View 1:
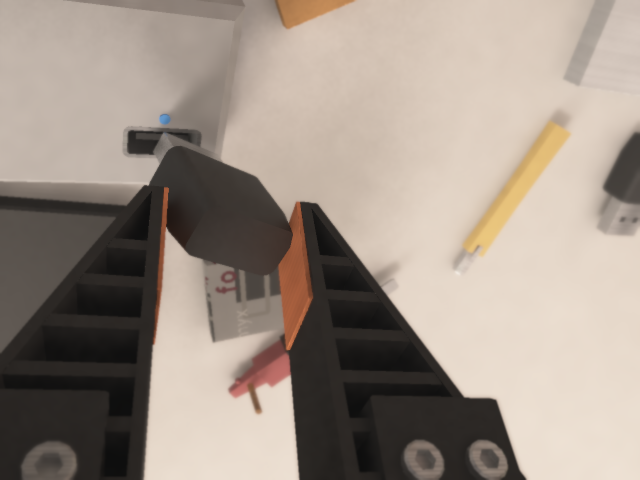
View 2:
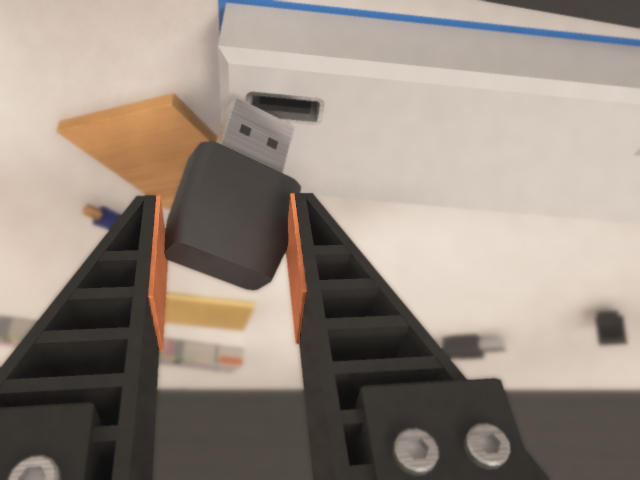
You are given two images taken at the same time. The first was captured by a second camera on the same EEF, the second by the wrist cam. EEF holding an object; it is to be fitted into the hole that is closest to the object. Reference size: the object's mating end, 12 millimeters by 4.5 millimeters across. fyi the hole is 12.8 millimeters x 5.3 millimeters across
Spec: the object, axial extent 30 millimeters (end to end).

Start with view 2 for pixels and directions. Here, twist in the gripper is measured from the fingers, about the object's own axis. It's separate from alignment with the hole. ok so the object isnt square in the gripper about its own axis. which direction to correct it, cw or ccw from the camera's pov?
ccw
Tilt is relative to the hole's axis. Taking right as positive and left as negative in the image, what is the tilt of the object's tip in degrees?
8°
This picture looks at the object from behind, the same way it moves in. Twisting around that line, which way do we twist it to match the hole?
Counterclockwise.
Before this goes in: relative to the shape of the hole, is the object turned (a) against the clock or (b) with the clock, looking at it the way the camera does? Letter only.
b
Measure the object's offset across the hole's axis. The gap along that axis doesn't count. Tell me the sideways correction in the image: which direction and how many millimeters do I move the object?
Right, 4.1 mm
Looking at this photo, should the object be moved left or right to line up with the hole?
It should be moved right.
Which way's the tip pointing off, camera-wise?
Toward the camera.
